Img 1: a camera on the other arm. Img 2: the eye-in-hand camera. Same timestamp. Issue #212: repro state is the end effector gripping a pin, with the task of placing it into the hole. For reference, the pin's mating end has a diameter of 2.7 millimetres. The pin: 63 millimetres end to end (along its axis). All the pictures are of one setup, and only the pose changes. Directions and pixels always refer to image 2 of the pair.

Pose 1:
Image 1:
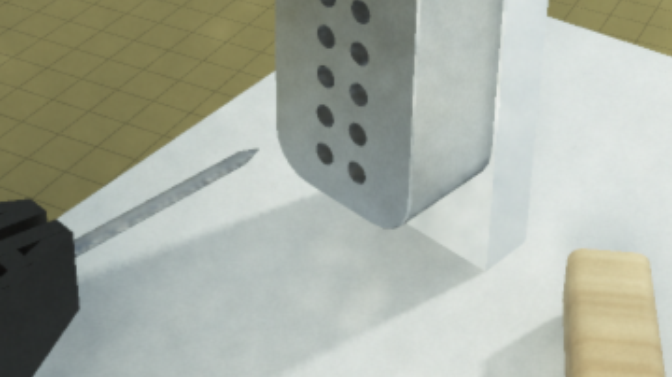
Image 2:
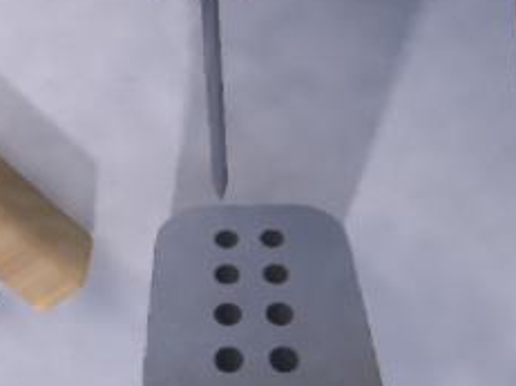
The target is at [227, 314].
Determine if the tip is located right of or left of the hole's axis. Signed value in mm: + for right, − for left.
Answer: 0.0

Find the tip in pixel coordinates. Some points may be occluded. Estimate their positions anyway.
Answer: [221, 200]

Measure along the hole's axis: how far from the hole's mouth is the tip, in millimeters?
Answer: 26.5 mm

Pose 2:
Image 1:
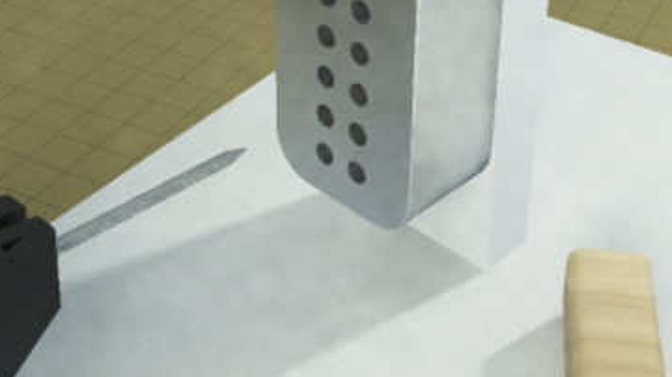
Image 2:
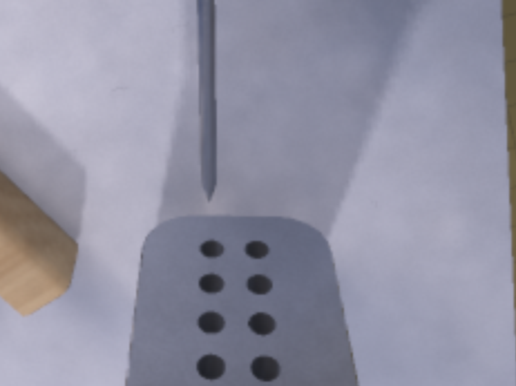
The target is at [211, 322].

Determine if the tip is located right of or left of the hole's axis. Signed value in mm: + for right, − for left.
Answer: 0.0

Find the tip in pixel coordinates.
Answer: [209, 201]

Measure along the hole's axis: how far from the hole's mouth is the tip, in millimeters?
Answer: 29.7 mm

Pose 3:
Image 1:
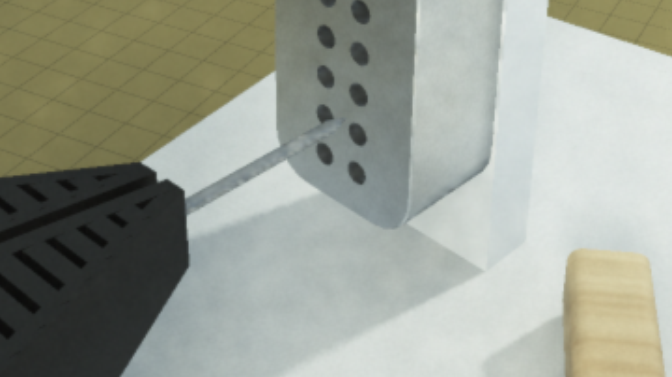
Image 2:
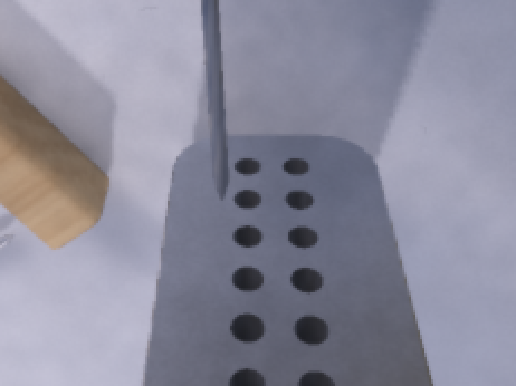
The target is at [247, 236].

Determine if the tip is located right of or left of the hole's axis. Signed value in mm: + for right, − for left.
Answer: -4.1

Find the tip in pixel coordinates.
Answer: [222, 200]

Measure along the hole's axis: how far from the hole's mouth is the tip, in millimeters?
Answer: 7.8 mm

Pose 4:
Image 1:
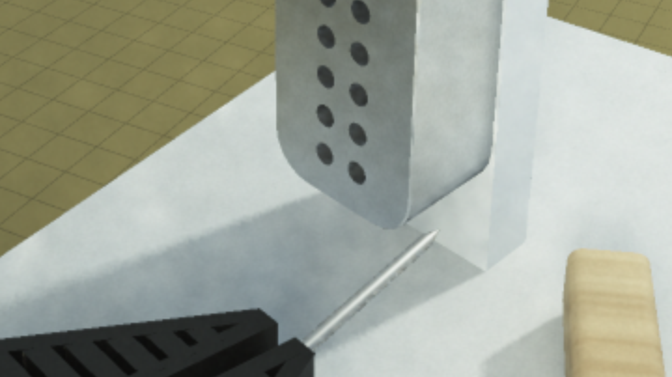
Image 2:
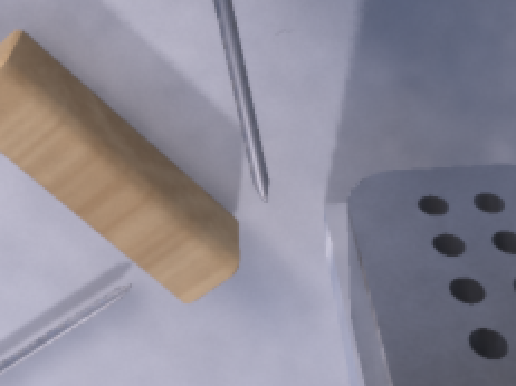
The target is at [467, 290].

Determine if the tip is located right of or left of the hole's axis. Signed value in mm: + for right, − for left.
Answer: -31.1

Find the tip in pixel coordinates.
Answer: [265, 202]

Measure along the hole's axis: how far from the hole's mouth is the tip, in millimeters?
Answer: 8.2 mm
